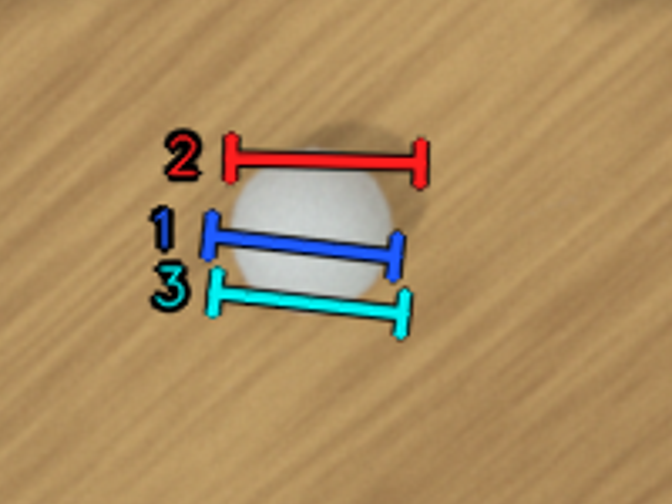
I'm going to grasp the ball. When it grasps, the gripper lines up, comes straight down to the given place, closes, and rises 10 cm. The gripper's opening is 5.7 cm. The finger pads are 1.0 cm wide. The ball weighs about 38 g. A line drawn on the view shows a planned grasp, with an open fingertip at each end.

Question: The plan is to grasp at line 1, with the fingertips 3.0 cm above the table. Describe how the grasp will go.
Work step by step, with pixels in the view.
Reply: Open fingertips: (210, 235) and (395, 256)
Way in: clear.
The fingers overlap it by 1.9 cm from their tips.
Width at the pads: 4.7 cm
Once gripped, the pads press on it about 10° from head-on.
Weight: about 38 g
Center of mass: (311, 230), 0.4 cm horizontally from the middle of where it's gripped
The pads can hold that.
Answer: It's held firmly, and lifts cleanly.
